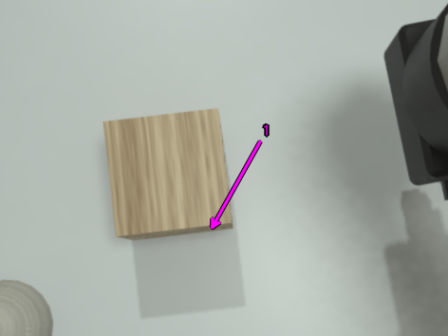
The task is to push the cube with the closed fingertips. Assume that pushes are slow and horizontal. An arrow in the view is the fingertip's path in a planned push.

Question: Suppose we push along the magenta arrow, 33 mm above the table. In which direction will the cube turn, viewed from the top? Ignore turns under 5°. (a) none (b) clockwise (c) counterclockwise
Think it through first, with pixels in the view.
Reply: The push goes from (260, 141) to (212, 227).
In the view, it goes mostly down.
The center of mass is at (172, 178).
The push's line passes right of the center of mass.
Pushing down, right of the center of mass, turns it clockwise.
Answer: b
